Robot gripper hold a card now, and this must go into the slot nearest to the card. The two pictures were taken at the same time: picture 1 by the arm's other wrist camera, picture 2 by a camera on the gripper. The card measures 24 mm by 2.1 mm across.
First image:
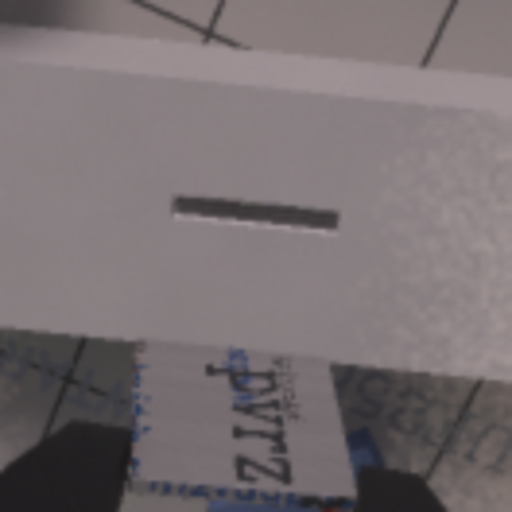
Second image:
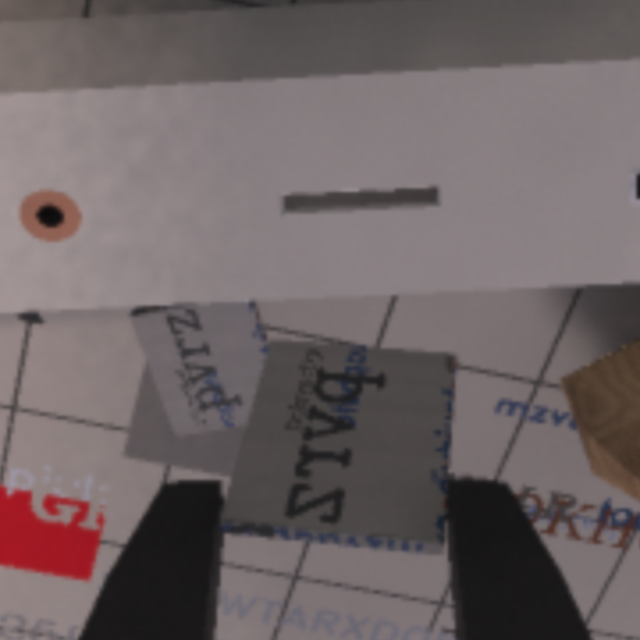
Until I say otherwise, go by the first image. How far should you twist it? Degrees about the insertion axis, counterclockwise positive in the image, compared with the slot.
+3
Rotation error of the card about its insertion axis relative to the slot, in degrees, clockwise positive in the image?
+3
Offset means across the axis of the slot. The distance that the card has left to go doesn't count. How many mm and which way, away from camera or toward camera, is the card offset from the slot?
5 mm away from the camera.
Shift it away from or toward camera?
Toward
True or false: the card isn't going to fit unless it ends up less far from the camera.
True
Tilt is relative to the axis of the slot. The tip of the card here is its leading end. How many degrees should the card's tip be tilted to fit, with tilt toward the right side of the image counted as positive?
8°
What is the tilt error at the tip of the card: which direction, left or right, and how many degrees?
Left, 8°
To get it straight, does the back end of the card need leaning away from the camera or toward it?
Toward the camera
